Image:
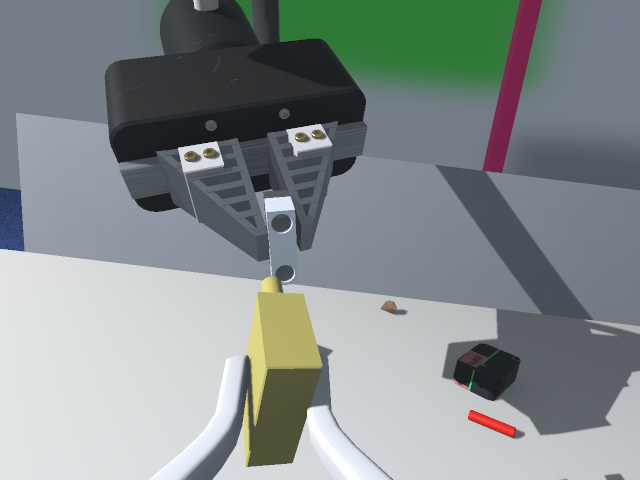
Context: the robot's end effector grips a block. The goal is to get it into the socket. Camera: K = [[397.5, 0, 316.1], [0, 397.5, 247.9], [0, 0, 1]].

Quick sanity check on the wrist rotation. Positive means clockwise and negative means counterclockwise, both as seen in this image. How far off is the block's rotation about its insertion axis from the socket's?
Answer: 12°

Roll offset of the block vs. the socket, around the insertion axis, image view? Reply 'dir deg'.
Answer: cw 12

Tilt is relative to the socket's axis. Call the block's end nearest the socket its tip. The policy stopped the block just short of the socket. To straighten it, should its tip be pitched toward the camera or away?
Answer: Its tip should be pitched away from the camera.

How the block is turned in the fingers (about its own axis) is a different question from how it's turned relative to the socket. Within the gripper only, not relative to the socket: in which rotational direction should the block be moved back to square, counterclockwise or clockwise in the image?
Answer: Counterclockwise

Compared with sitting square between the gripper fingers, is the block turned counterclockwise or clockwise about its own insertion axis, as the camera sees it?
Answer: Clockwise

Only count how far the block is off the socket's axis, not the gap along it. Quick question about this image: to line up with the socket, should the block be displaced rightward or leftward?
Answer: It should be displaced rightward.

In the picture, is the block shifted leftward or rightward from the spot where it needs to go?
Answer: It's shifted leftward.

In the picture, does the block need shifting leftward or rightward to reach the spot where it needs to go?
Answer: It needs shifting rightward.

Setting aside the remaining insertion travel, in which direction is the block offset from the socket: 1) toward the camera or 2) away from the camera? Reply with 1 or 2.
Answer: 2

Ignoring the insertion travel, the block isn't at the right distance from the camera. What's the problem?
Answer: It's too far from the camera.
